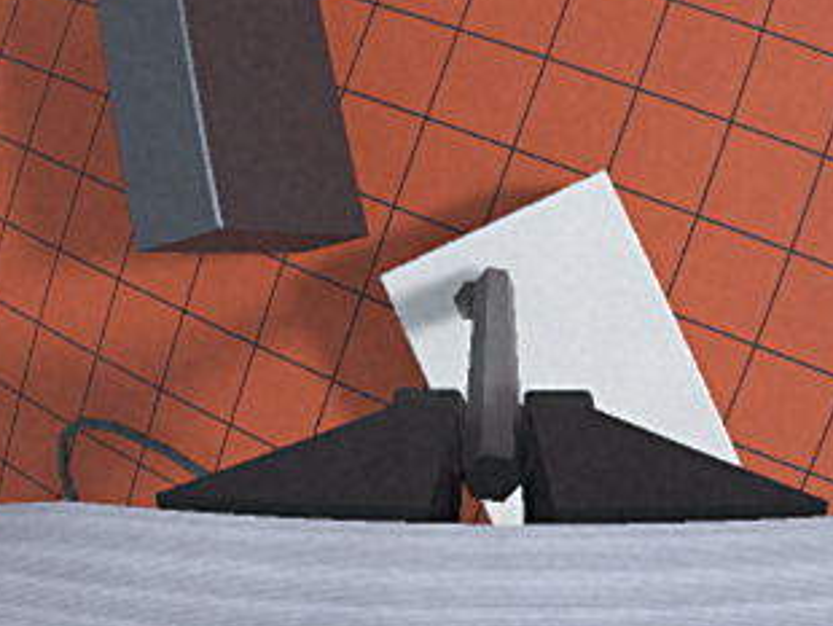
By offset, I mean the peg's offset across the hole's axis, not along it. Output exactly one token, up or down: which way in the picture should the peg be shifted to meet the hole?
down
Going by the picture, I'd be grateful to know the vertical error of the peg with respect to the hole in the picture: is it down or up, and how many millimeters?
Up, 3.3 mm
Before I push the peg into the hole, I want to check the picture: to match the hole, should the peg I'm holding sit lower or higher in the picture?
lower
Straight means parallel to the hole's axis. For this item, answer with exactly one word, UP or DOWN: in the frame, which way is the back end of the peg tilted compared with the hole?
DOWN
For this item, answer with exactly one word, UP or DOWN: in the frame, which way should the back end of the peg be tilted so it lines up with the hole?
UP
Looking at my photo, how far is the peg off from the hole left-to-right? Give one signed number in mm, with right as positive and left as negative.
+4.4 mm
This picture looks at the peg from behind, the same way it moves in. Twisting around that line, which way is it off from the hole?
Clockwise.
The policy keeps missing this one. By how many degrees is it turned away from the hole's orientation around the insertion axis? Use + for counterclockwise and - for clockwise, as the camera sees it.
-6.9°
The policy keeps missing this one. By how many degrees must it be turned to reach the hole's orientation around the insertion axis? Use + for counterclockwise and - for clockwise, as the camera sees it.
6.9°
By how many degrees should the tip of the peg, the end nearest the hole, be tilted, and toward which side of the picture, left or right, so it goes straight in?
6.6° to the right
